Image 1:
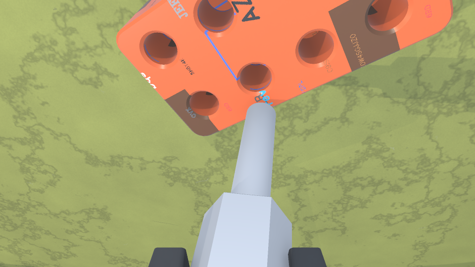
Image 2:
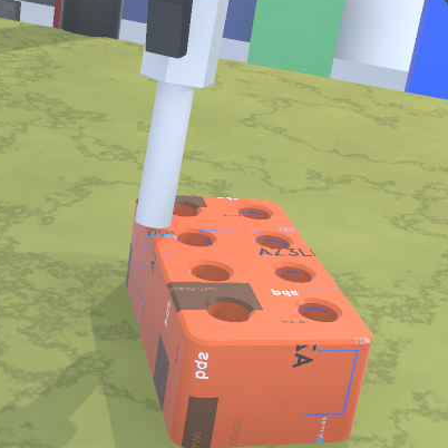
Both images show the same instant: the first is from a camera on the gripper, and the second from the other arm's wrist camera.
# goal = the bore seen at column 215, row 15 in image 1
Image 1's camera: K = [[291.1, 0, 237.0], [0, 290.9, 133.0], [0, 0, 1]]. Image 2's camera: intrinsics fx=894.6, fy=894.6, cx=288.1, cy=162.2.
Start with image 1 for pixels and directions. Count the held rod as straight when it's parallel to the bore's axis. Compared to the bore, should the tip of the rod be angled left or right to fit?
Left.
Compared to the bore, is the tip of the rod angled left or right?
Right.
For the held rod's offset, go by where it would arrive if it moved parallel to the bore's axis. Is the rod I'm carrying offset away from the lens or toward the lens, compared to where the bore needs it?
It's offset away from the lens.
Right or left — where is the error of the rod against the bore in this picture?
Right
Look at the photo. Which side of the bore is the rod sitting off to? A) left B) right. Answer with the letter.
B
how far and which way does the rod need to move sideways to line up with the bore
20.0 mm left
